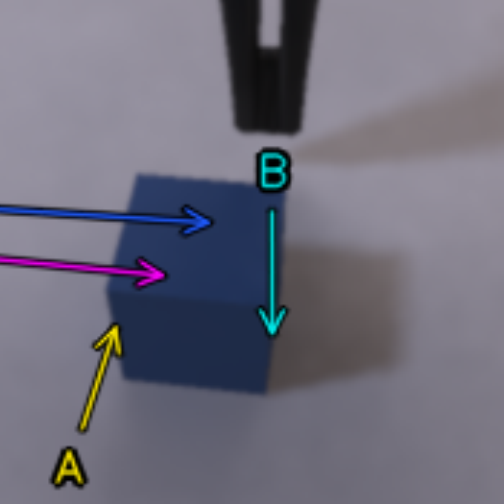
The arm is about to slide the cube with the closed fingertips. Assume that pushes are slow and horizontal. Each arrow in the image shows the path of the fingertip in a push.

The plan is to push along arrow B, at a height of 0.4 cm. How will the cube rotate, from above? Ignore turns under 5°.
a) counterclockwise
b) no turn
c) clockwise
c
